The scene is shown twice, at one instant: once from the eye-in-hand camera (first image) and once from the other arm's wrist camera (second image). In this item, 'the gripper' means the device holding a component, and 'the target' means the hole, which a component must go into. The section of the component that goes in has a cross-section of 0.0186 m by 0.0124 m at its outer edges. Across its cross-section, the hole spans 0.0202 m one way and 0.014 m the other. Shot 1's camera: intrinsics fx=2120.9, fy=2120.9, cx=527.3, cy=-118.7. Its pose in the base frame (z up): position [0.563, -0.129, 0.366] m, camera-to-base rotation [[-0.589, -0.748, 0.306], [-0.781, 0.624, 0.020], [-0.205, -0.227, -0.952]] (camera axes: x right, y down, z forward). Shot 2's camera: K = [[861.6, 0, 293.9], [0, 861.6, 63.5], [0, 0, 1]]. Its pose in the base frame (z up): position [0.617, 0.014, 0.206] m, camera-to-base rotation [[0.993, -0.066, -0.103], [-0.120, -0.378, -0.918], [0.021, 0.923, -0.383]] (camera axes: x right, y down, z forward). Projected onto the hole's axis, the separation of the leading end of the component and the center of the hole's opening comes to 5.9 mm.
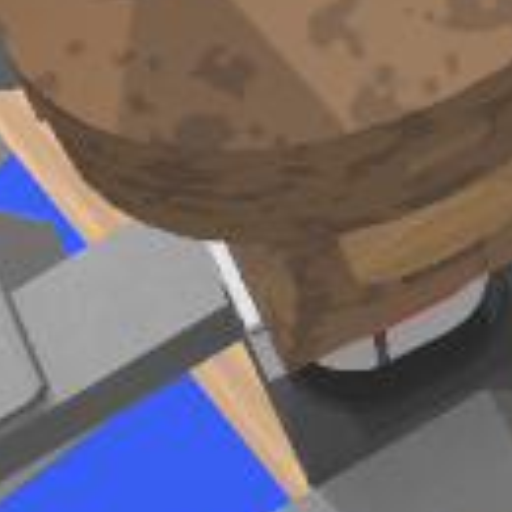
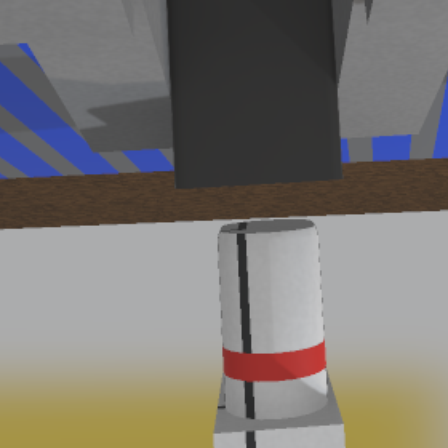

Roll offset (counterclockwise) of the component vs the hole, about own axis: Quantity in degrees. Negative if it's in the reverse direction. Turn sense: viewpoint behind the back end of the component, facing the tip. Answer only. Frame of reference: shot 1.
0

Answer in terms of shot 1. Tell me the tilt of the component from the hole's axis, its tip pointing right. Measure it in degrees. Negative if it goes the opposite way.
0

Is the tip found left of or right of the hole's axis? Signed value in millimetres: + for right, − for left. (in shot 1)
-0.3

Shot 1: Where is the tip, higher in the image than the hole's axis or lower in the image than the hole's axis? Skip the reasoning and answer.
higher

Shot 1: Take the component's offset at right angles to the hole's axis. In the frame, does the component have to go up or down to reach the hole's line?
It has to go down in the frame.
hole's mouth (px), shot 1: (390, 308)
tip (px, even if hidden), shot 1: (385, 286)
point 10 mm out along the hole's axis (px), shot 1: (388, 282)
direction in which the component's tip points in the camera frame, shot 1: [-0.03, 0.40, 0.91]
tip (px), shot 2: (267, 225)
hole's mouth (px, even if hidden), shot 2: (259, 179)
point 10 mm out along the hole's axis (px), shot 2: (263, 259)
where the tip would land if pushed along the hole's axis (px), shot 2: (264, 179)
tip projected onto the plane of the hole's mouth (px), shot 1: (387, 301)
